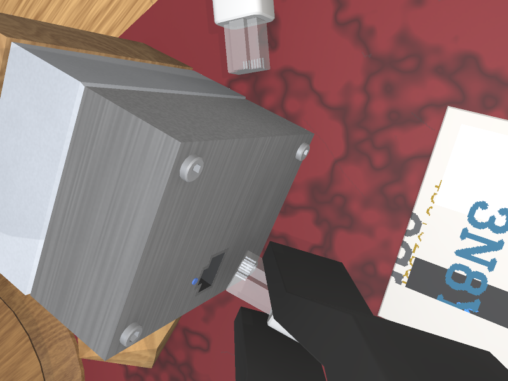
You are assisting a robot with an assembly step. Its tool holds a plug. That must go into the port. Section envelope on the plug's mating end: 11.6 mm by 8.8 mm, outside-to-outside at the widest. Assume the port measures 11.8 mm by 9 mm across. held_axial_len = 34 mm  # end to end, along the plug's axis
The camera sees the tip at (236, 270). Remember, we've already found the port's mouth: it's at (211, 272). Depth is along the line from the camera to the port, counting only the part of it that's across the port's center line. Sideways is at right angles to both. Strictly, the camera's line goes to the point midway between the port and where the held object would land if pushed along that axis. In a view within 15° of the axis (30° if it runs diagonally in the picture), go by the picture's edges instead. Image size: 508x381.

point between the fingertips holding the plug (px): (287, 293)
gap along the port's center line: 3.4 mm
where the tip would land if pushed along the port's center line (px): (227, 263)

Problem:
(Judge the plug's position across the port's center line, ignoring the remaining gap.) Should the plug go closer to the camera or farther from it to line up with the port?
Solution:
Closer

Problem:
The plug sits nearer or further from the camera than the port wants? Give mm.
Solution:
Further, 7.1 mm.

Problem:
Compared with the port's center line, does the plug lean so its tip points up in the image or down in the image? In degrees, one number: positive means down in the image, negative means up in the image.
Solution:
5

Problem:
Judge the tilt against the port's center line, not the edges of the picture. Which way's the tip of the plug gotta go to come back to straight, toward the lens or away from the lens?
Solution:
Away
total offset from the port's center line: 8.4 mm
